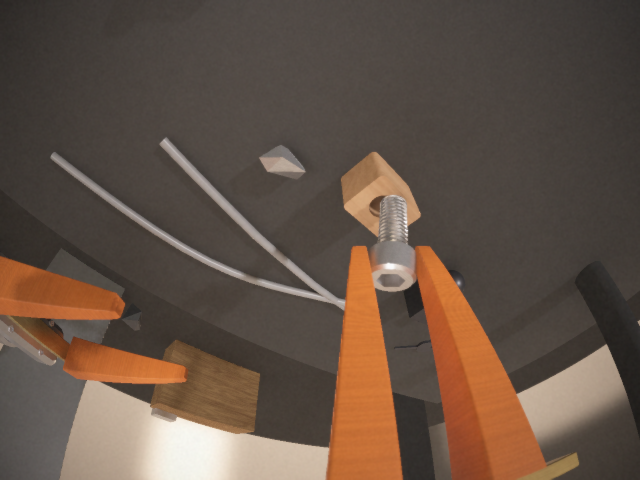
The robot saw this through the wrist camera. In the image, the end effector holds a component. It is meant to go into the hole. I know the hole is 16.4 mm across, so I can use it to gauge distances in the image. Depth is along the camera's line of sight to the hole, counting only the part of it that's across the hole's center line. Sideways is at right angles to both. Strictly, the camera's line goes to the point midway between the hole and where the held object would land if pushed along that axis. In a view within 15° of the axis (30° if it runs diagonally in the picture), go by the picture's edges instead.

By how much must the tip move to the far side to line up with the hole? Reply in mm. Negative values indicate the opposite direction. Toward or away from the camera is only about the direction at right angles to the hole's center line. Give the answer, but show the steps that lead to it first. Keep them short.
Tip at x=393, y=203, hole at x=382, y=206
Gap along the axis ≈ 3.9 mm
Pushed straight in, it lands at x=392, y=200
Its miss has a component of 3.5 px to the near side
Scale that way ≈ 1.35 px/mm
Offset = 3.5 / 1.35 = 2.6 mm
Answer: 2.6

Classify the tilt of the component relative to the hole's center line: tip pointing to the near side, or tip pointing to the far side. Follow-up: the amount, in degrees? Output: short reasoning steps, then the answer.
If it were straight, the component would be seen about 37° from end-on
It's seen about 45° from end-on
Its tail end leans 45 - 37 = 8° to the far side, so its tip points to the near side
Answer: 8° to the near side

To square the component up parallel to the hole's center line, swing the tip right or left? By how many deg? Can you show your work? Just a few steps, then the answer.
Tip at x=393, y=203
50 mm back along its center line: x=390, y=279
If it were straight, that would be at x=413, y=267
The difference has a component of 25.5 px left
At about 2.13 px/mm, that's 25.5 / 2.13 = 12.0 mm
Its tail end leans asin(12.0 / 50) = 14° that way, so its tip points right
Answer: 14° left

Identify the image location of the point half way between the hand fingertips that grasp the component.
x=390, y=251

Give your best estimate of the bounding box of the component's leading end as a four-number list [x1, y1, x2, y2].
[381, 194, 406, 212]

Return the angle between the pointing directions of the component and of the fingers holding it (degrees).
15

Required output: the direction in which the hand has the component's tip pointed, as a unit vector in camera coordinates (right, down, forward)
[0.18, -0.79, 0.59]

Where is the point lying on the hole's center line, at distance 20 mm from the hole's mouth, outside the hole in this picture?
x=388, y=228

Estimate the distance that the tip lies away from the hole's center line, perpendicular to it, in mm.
7.3
